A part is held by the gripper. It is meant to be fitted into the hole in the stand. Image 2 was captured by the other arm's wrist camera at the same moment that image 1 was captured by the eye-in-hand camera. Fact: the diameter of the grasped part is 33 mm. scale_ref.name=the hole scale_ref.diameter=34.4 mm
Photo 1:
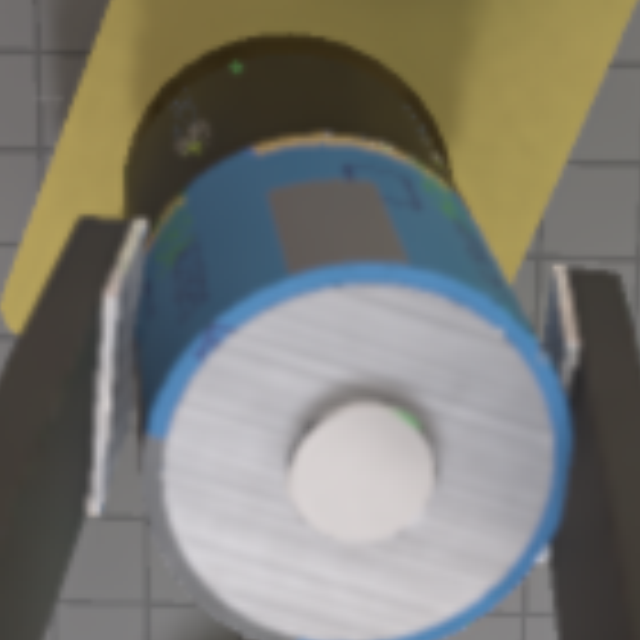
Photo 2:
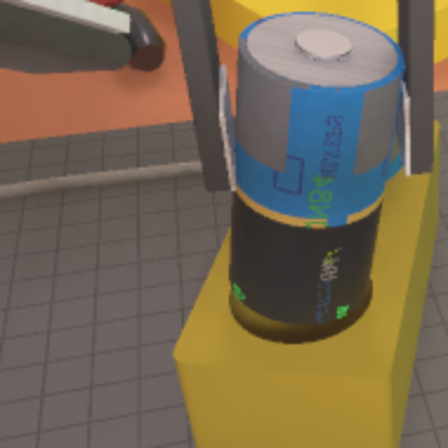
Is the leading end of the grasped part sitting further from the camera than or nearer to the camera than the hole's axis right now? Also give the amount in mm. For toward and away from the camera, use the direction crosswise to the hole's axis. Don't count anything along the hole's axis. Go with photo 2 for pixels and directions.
nearer, 0.1 mm

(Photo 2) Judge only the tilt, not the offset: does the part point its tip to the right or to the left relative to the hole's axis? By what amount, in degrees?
left, 9.0 deg

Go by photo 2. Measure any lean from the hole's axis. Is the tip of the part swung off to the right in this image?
No.
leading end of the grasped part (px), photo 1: (285, 210)
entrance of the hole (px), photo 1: (287, 195)
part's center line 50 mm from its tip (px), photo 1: (343, 410)
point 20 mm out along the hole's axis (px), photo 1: (275, 257)
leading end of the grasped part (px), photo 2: (300, 276)
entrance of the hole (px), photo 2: (301, 292)
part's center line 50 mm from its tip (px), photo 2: (318, 95)
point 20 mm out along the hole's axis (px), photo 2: (294, 228)
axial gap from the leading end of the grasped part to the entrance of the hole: 5.0 mm
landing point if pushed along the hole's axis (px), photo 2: (301, 292)
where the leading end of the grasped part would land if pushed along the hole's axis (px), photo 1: (288, 195)
